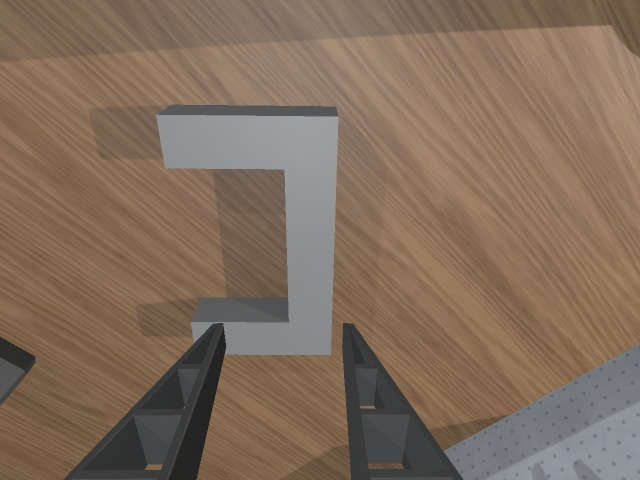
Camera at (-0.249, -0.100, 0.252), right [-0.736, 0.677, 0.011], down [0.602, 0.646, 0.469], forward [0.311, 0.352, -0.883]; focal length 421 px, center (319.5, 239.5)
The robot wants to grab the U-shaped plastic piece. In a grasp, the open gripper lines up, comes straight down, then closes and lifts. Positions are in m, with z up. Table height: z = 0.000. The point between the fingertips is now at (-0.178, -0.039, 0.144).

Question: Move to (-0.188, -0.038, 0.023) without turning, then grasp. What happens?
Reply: It's held firmly, and lifts cleanly.

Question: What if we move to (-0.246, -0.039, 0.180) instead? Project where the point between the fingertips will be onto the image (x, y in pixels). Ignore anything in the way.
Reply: (508, 278)

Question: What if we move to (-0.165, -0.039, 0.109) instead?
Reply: (267, 295)

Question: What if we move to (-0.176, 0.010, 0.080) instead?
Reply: (357, 307)
